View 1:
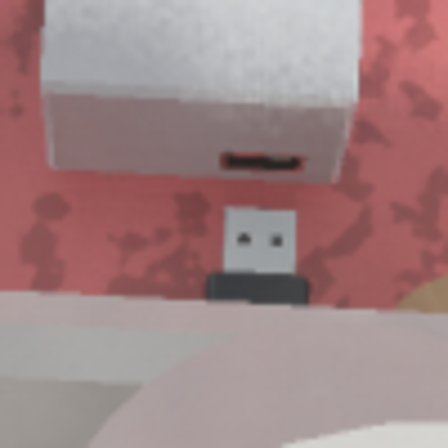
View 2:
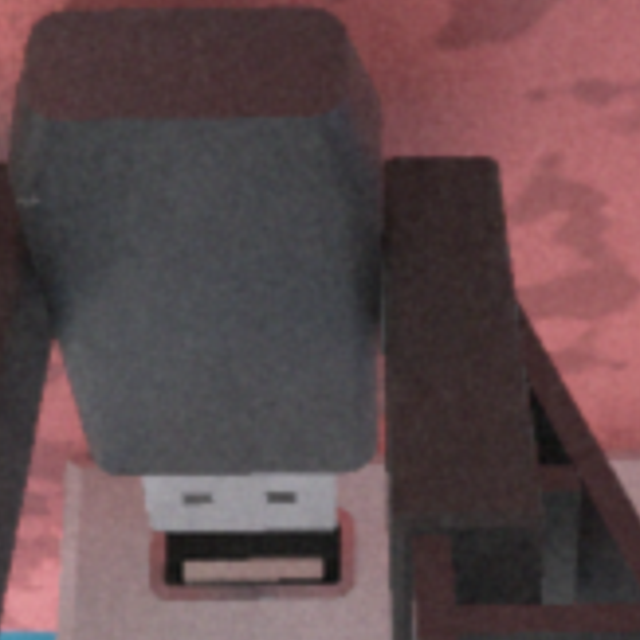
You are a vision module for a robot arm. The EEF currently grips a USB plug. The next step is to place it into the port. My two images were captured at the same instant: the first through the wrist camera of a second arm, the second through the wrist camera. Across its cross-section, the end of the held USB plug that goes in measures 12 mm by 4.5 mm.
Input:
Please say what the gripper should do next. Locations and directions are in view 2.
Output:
It's lined up and straight, so slide it straight in.
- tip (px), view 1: [260, 214]
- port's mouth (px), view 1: [262, 162]
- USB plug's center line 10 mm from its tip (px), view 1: [258, 269]
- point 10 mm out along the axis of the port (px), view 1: [260, 217]
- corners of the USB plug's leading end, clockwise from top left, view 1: [225, 206], [297, 210], [295, 221], [224, 217]
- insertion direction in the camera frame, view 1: [0.05, -0.97, 0.24]
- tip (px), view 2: [244, 499]
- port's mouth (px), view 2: [252, 553]
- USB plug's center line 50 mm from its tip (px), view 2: [187, 69]
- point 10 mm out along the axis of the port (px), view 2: [244, 498]
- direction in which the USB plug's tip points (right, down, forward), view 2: [0.00, 0.47, 0.88]
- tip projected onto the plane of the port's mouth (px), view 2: [251, 551]
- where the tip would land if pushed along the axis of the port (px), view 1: [262, 162]
